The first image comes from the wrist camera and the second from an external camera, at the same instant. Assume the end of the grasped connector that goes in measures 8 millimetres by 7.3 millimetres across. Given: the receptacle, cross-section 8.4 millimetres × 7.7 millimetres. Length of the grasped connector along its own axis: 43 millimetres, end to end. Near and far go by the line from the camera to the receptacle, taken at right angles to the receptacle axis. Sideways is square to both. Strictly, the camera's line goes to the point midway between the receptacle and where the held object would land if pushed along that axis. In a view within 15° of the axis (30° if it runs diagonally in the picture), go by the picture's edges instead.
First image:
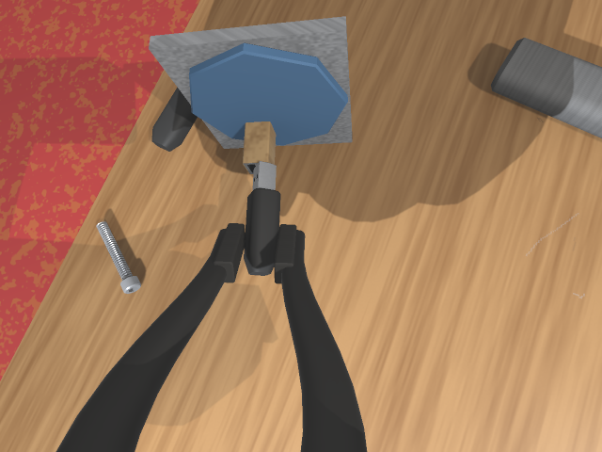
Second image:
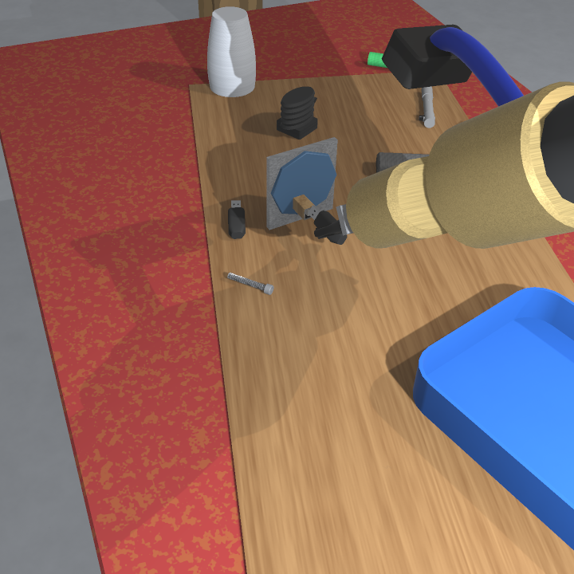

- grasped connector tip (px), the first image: (265, 166)
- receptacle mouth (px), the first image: (258, 168)
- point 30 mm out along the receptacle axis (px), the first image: (254, 240)
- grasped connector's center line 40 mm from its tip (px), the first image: (260, 265)
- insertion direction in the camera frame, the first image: [0.03, -0.97, 0.25]
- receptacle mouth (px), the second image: (309, 213)
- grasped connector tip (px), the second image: (313, 209)
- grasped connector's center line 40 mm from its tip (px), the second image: (339, 237)
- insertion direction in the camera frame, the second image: [-0.49, -0.60, 0.63]
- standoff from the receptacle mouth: 0.2 mm
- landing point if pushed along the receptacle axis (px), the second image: (313, 209)
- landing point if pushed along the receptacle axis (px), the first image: (265, 165)
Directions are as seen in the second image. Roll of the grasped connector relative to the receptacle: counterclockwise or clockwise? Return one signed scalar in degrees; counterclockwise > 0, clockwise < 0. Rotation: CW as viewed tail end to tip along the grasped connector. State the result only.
-32
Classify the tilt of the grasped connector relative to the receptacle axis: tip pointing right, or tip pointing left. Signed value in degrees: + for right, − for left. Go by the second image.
0
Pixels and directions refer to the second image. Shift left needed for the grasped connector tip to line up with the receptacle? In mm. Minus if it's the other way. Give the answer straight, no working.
+4.0
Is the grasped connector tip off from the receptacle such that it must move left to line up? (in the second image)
yes
